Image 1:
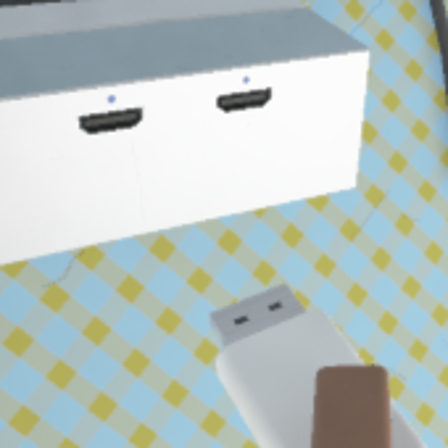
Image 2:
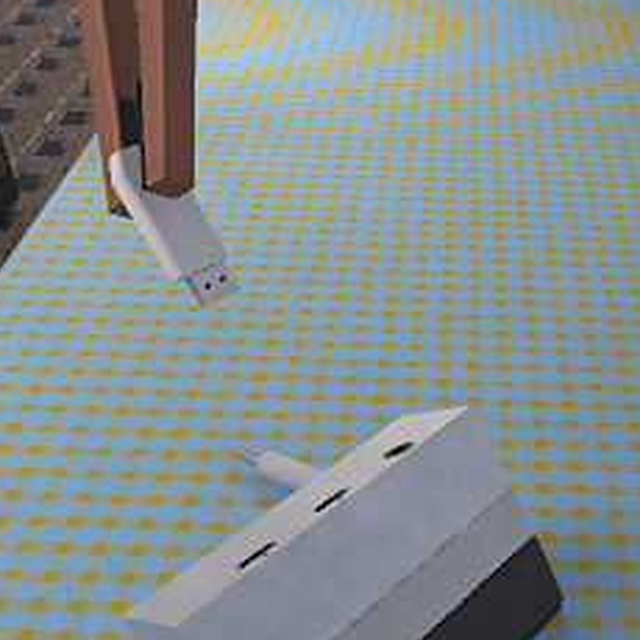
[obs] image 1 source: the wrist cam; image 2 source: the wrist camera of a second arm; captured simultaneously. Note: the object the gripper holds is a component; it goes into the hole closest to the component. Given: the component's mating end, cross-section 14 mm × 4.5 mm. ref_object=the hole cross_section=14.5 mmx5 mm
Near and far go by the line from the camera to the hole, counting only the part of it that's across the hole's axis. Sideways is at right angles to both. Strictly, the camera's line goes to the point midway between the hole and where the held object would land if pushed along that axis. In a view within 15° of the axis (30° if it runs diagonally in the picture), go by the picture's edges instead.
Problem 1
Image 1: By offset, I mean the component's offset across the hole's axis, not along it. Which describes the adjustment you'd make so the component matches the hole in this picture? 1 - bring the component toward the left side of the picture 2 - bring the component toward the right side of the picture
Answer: 2
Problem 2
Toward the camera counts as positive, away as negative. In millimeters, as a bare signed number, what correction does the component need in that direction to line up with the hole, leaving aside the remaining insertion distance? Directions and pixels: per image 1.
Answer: 3
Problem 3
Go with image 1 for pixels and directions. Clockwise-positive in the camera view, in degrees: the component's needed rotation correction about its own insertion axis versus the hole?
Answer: 9.4°
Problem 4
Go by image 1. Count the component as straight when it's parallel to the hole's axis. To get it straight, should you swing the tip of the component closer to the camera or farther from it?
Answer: farther
